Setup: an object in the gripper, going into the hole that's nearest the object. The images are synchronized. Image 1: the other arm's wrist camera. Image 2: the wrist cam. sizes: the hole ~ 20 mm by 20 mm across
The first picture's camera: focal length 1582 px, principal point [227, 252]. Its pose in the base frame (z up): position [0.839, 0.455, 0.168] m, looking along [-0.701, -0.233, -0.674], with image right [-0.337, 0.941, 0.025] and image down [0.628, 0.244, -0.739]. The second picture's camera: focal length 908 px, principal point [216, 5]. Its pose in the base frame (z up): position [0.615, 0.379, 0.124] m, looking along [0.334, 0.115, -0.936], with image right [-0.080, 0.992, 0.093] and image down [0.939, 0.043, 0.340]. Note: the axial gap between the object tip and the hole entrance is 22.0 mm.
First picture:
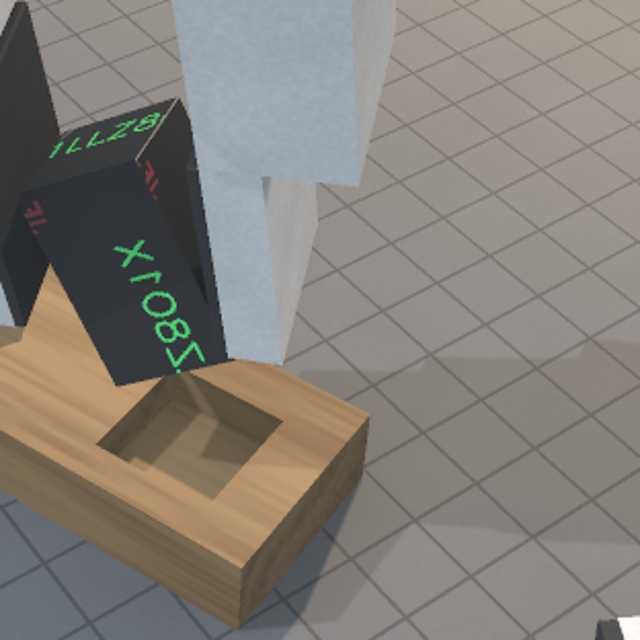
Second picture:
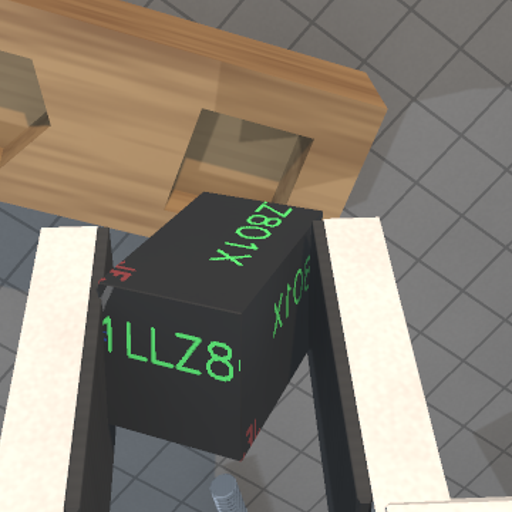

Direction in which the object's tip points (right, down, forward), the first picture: [0.40, 0.83, 0.39]
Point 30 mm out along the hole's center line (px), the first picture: [192, 286]
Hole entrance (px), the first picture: [190, 432]
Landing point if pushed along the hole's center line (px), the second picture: [243, 181]
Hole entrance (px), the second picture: [238, 174]
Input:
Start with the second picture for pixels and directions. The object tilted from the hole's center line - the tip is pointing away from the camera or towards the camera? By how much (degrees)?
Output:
16 degrees away
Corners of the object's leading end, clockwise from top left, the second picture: [203, 191], [322, 210], [320, 330], [204, 305]
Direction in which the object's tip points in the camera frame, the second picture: [0.40, -0.16, 0.90]
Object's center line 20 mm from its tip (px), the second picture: [206, 325]
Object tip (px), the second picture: [261, 259]
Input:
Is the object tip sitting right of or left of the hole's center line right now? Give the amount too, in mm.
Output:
0.5 mm right
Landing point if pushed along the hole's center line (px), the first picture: [192, 441]
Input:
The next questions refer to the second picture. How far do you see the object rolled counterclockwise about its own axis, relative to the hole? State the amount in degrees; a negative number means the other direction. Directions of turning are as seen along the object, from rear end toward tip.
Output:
21
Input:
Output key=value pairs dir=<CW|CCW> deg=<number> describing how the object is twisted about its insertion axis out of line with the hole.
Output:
dir=CCW deg=21
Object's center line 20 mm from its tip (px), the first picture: [133, 215]
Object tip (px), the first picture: [194, 336]
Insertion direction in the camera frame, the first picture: [-0.02, 0.74, 0.67]
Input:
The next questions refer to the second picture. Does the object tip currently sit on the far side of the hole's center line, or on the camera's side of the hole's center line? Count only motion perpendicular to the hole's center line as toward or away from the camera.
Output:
Far side
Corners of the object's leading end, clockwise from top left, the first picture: [157, 314], [269, 287], [235, 361], [116, 387]
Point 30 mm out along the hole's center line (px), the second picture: [263, 286]
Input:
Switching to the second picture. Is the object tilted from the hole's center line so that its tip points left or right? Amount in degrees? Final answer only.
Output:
26 degrees right
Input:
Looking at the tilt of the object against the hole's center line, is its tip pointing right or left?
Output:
Right
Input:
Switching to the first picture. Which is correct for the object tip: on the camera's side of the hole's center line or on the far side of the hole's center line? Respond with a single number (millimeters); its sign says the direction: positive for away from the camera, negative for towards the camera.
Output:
-1.6
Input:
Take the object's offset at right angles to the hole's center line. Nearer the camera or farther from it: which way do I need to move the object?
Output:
Farther from it.
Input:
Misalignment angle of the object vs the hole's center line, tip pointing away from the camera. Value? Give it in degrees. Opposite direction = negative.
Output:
-18
